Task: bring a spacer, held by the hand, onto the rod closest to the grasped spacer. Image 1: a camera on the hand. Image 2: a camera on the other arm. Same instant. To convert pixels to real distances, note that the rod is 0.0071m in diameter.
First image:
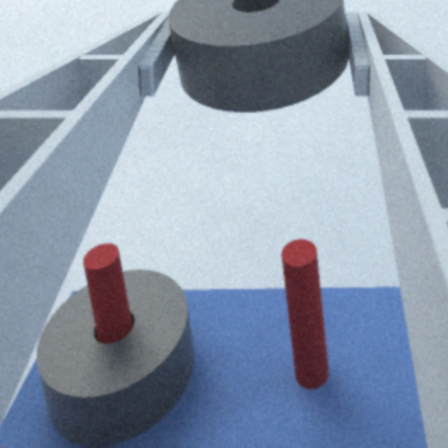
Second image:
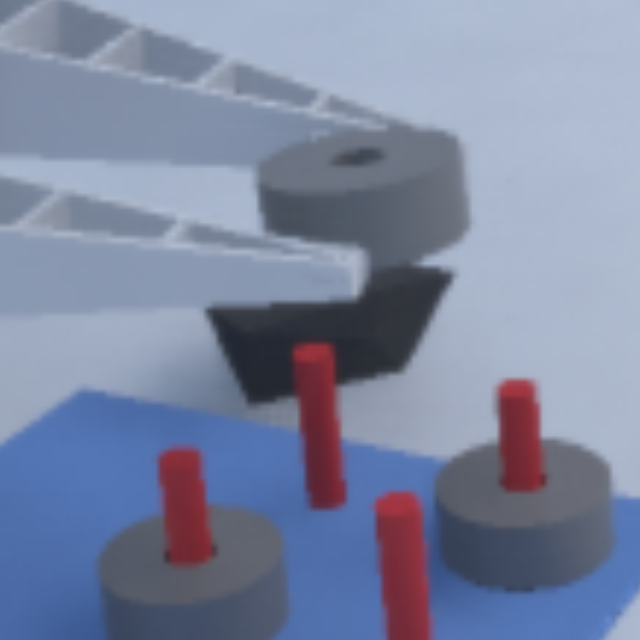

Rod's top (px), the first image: (299, 252)
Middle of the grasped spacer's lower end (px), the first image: (265, 62)
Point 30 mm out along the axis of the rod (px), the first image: (284, 114)
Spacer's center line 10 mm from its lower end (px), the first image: (257, 11)
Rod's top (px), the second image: (397, 503)
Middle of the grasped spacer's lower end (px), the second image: (369, 237)
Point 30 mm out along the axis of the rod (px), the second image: (381, 319)
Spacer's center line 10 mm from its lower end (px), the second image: (359, 171)
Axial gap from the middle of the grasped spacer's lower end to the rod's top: 41.8 mm
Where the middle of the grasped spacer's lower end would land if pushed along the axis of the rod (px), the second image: (392, 494)
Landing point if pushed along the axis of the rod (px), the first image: (287, 260)
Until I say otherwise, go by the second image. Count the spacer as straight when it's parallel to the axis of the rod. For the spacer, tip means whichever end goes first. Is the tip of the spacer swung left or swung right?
It's swung right.
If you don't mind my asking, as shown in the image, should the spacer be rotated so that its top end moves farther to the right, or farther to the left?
Its top end should move 3.2° farther to the right.
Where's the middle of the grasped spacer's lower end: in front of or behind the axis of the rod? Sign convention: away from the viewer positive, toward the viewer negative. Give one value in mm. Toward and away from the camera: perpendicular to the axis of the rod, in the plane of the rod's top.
2.9
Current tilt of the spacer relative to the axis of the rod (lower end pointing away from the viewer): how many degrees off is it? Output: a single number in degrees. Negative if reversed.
-3.3
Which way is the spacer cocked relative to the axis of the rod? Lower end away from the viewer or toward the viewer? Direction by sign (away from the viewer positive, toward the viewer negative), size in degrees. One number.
-3.3
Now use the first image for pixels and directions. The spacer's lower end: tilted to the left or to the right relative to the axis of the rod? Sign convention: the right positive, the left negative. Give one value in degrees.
1.8
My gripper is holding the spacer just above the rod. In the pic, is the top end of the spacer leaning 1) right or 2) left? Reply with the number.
2
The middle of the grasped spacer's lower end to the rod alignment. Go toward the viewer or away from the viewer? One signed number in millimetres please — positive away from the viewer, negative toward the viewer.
1.7
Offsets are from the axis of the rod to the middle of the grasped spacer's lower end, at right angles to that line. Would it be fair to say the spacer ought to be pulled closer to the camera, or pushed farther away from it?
pushed
